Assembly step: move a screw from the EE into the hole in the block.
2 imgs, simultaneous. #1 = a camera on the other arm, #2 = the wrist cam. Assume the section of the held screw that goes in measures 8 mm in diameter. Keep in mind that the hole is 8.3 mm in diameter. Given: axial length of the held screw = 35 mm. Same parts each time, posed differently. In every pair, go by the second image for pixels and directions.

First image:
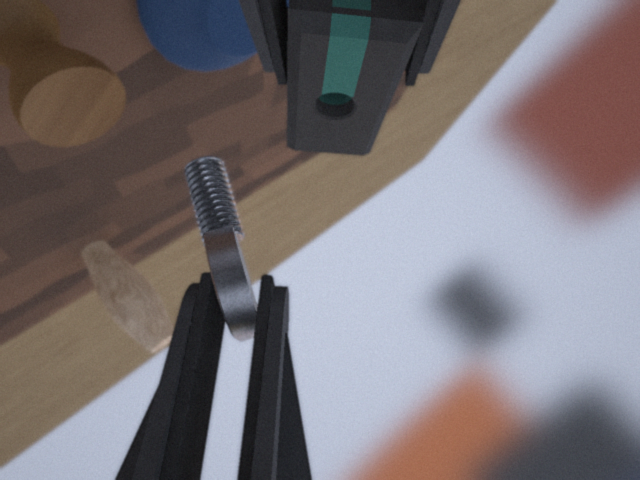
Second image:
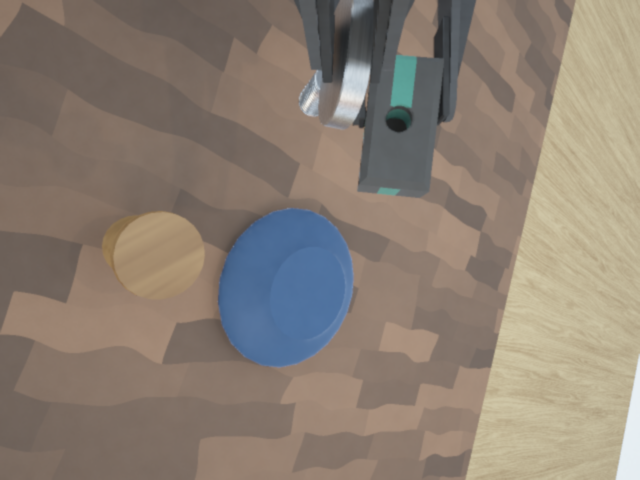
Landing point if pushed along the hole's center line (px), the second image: [316, 119]

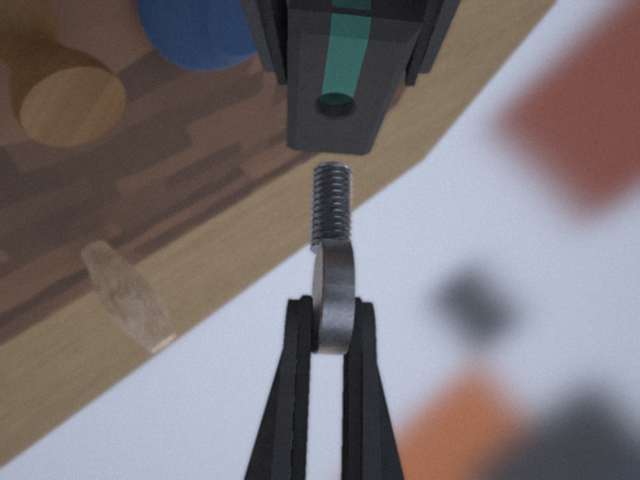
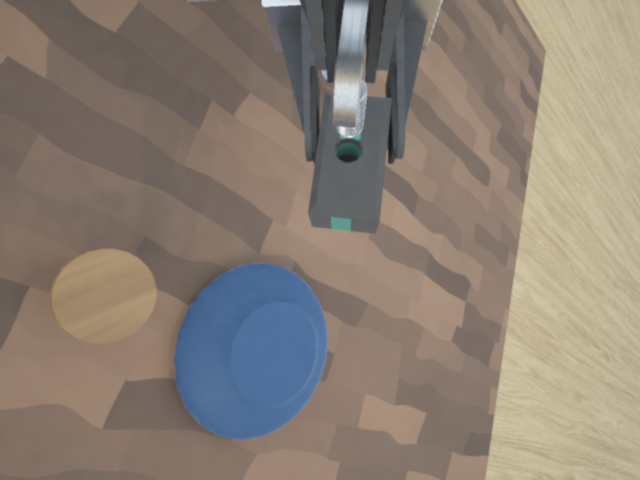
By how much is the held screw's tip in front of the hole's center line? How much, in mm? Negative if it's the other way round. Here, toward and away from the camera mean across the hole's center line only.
0.0
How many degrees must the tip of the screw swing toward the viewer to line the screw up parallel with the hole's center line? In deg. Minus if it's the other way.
0
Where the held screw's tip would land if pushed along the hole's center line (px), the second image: [348, 149]

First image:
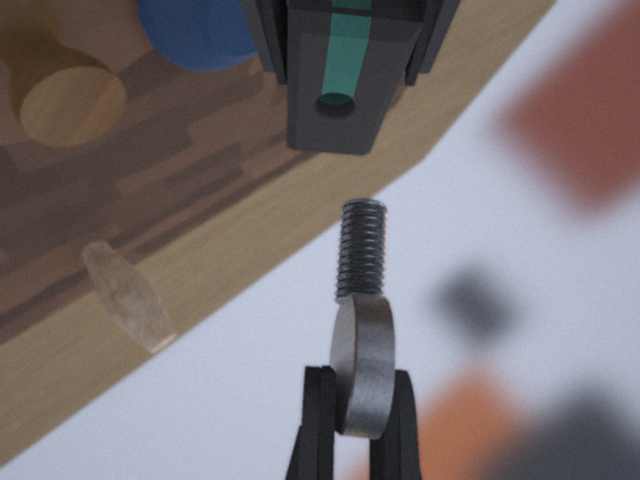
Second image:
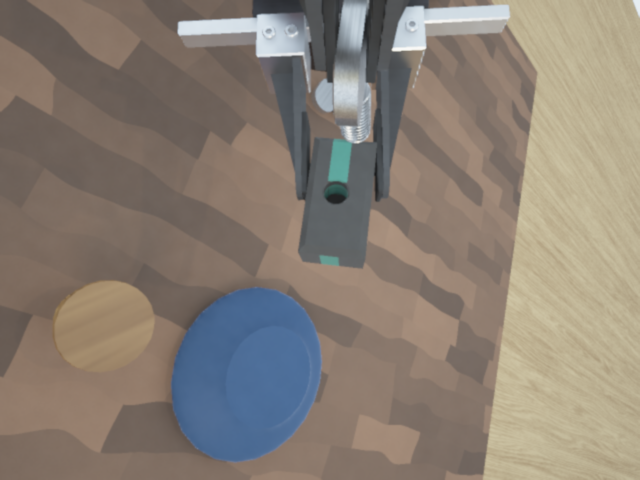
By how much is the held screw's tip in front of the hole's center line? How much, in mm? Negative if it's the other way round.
-7.5
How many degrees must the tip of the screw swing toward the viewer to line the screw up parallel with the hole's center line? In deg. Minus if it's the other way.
-3
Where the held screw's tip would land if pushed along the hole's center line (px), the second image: [353, 170]

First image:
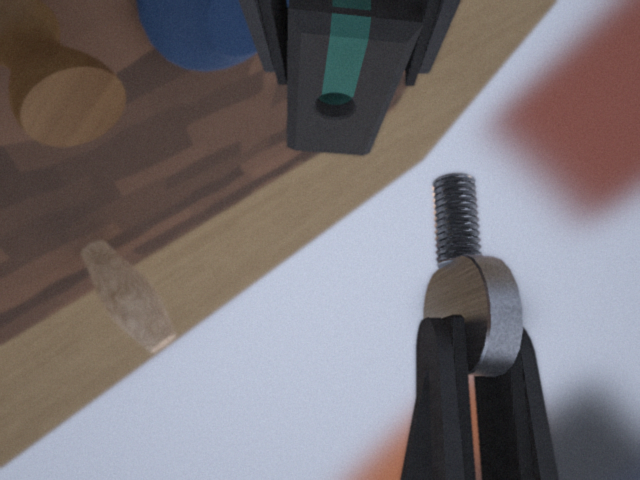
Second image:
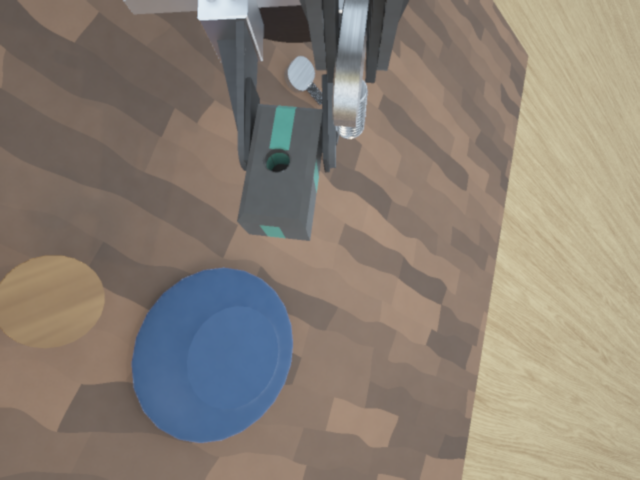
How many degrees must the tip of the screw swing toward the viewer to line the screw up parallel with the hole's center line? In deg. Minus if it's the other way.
-1
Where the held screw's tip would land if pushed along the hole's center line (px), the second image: [348, 154]

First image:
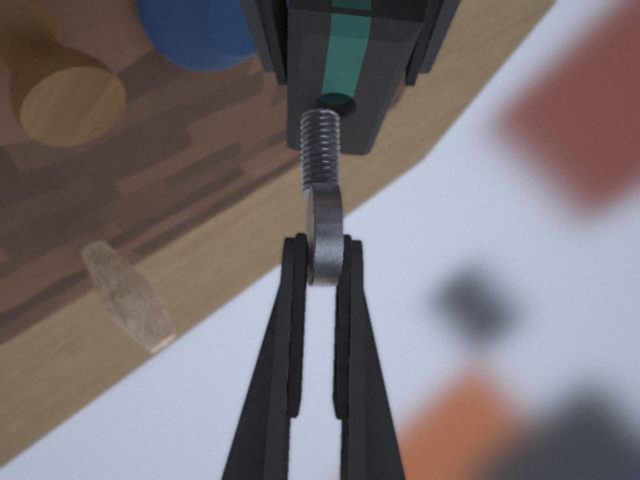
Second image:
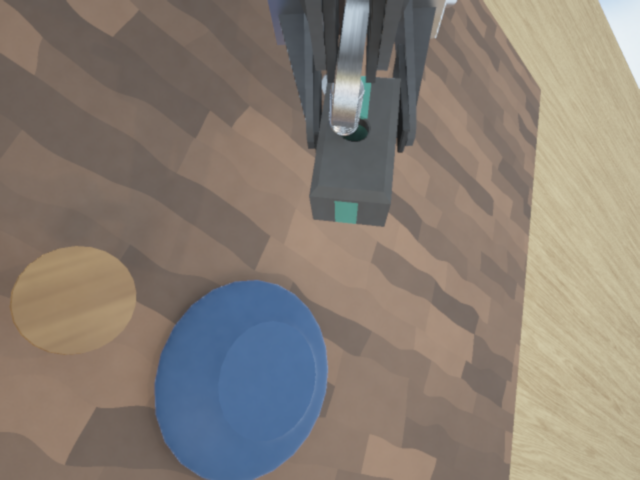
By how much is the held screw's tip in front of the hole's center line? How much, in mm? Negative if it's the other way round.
0.0
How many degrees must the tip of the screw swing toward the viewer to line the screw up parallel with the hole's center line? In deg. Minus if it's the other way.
8
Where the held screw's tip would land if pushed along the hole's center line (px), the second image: [343, 128]

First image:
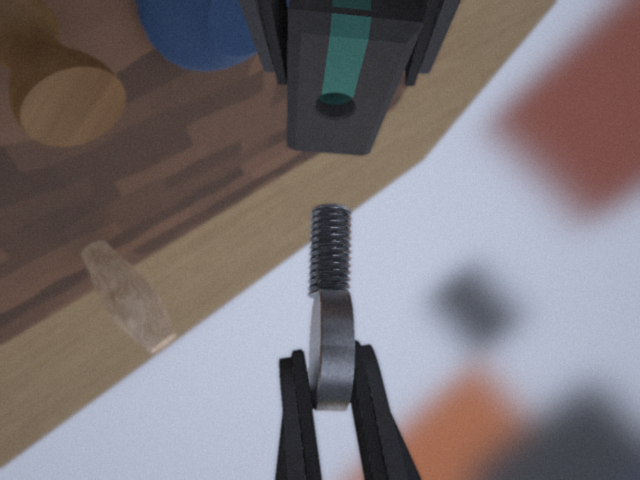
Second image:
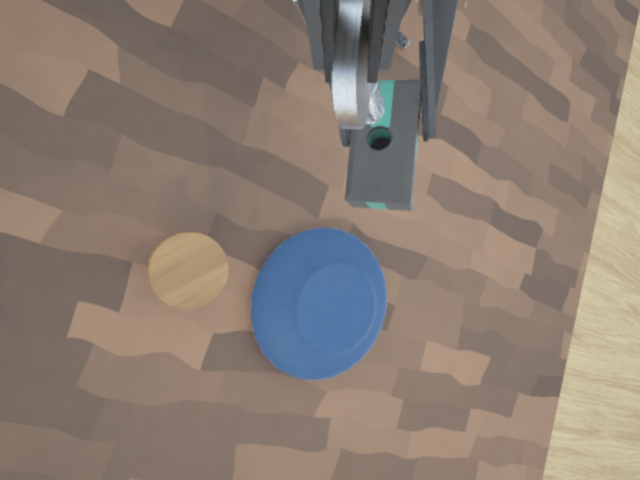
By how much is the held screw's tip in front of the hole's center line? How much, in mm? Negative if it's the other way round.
0.1
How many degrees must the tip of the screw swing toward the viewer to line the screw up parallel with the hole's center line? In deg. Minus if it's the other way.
0
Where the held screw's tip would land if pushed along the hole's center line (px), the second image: [378, 137]
